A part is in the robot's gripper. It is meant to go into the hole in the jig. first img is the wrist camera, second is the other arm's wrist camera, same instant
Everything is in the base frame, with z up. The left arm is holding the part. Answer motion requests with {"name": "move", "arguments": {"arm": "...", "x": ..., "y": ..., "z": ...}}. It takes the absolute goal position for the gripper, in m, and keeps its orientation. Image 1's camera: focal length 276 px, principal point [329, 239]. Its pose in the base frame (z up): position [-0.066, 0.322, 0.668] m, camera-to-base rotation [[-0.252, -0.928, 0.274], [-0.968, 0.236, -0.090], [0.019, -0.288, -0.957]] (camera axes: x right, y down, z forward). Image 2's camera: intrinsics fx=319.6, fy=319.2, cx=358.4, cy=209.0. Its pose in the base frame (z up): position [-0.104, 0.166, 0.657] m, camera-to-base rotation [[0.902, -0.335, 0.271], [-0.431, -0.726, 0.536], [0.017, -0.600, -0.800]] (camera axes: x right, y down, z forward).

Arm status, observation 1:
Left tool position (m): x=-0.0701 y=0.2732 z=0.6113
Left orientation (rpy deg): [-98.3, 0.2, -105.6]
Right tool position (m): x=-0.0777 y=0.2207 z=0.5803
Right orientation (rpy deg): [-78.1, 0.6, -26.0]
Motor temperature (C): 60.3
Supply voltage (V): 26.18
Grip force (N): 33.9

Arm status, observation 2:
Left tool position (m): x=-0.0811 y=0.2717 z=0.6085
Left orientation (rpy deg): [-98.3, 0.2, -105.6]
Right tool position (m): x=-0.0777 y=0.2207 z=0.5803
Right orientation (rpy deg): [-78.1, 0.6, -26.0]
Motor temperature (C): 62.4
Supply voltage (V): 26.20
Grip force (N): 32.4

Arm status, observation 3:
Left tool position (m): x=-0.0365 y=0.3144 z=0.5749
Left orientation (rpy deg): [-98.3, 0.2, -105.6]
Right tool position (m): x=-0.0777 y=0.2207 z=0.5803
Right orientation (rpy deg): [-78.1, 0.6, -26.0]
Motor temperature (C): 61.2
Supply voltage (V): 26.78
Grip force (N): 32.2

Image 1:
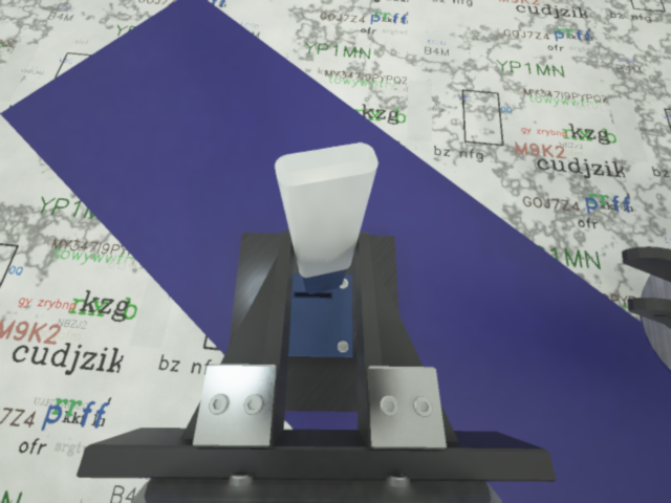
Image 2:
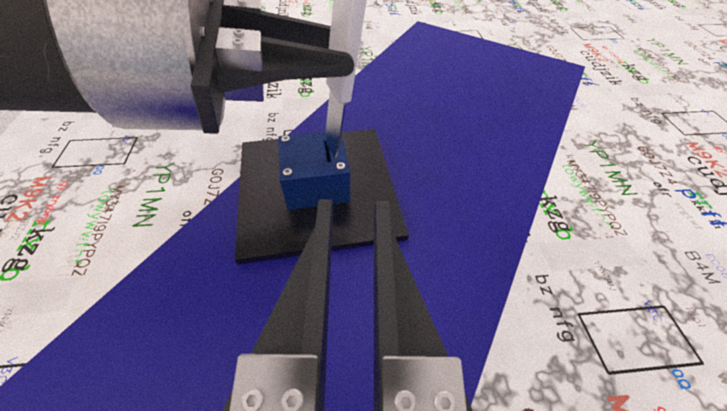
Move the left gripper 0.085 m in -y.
{"name": "move", "arguments": {"arm": "left", "x": -0.0365, "y": 0.2294, "z": 0.5749}}
